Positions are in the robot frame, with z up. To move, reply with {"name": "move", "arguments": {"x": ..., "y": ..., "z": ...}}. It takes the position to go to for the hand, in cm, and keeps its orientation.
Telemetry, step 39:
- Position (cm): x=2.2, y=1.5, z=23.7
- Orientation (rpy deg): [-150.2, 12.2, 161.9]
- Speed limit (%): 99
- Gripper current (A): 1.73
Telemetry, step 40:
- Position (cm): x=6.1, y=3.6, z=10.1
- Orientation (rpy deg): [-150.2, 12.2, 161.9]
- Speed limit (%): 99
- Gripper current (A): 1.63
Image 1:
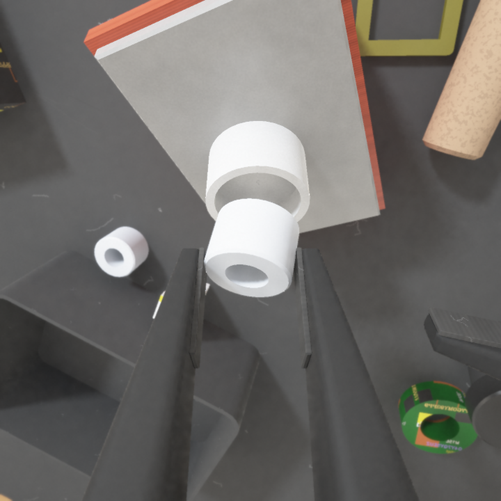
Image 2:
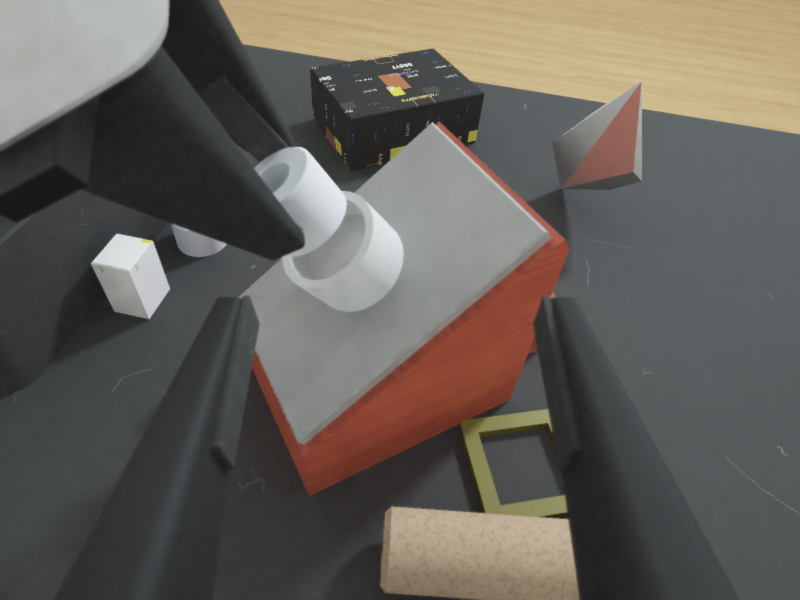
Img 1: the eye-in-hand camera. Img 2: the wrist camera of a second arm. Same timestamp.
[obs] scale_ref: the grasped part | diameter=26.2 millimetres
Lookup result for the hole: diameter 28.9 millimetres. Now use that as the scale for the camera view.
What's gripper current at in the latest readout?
1.63 A
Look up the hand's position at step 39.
x=2.2, y=1.5, z=23.7
